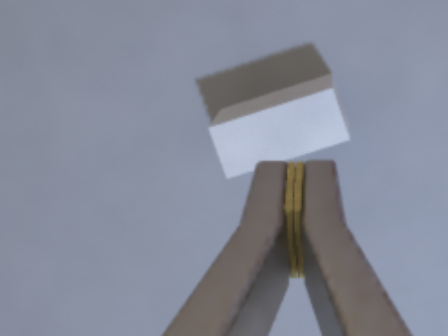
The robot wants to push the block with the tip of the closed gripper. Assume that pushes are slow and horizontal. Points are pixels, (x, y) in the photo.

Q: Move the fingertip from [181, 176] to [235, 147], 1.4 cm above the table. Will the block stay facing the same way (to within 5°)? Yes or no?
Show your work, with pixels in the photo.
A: In the photo, it goes mostly right.
The center of mass is at [281, 123].
The push's line passes through the center of mass.
Pushing right, through the center of mass, slides it with almost no turn.
Answer: Yes
